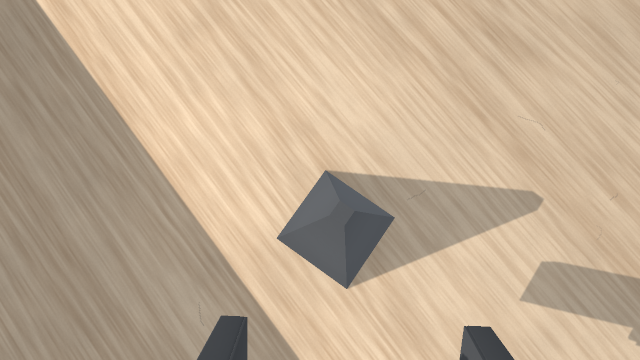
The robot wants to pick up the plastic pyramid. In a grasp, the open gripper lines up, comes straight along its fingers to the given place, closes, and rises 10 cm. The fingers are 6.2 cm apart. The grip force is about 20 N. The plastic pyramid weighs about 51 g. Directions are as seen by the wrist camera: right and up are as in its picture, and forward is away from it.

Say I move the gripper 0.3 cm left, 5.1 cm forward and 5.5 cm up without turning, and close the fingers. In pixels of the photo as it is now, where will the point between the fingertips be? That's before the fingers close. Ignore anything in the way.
(335, 166)

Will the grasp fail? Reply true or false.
true

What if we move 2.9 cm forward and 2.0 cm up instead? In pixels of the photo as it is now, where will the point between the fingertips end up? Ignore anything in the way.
(347, 260)

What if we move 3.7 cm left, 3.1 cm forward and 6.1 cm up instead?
(247, 145)

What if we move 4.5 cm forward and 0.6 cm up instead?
(344, 287)

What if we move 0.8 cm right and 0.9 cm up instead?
(381, 318)

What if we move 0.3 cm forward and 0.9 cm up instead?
(352, 312)
